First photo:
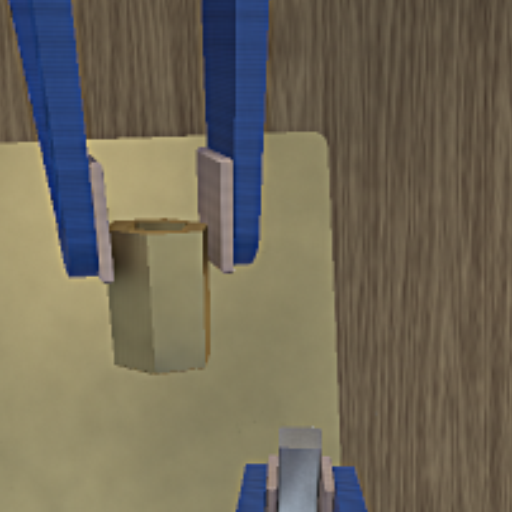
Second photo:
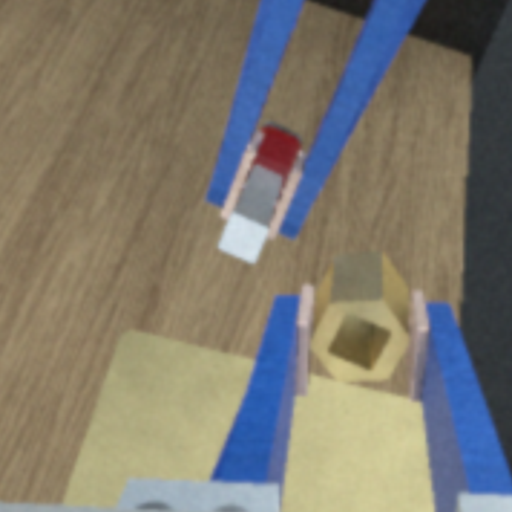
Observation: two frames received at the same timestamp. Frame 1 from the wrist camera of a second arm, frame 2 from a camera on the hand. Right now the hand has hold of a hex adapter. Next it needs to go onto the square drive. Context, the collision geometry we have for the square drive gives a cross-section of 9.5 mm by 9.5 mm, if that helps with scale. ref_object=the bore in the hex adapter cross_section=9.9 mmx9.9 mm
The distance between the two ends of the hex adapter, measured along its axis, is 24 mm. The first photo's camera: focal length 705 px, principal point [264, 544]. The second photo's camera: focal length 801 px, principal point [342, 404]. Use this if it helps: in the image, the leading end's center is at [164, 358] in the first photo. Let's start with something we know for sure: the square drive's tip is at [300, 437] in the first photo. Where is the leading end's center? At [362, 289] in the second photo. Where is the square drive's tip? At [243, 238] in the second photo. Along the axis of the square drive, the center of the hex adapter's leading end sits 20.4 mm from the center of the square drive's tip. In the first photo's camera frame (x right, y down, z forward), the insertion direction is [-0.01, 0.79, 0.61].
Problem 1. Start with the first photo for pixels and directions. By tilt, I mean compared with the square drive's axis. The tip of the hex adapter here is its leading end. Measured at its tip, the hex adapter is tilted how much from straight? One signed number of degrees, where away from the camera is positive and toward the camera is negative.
-6°
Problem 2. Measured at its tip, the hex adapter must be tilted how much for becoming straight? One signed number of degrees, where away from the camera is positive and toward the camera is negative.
+6°
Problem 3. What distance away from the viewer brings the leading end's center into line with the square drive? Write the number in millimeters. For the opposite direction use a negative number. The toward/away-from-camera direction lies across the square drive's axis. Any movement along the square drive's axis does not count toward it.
4.7
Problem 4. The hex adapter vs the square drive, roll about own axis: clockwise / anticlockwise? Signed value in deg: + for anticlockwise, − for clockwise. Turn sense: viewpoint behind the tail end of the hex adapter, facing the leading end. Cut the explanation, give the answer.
0
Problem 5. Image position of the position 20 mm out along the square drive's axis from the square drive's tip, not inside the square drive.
[304, 351]
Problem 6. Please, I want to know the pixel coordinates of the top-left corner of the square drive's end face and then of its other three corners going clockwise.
[279, 426], [321, 427], [322, 448], [278, 447]
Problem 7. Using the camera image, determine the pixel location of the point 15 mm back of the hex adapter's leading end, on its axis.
[159, 279]
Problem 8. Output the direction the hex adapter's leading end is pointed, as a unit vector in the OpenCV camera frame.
[-0.02, 0.85, 0.53]
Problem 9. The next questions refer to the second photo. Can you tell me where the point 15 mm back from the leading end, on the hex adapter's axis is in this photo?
[360, 320]
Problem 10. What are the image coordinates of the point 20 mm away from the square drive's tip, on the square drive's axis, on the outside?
[233, 264]
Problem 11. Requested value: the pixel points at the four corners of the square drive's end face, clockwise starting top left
[231, 212], [269, 228], [254, 263], [217, 248]
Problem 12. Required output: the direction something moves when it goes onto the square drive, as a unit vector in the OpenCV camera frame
[0.00, -0.47, 0.88]
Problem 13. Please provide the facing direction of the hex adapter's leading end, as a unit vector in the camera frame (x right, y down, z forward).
[0.04, -0.54, 0.84]
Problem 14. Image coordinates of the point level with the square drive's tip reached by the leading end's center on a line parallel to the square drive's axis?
[360, 260]
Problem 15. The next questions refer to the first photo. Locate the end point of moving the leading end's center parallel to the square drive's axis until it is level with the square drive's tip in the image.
[171, 449]
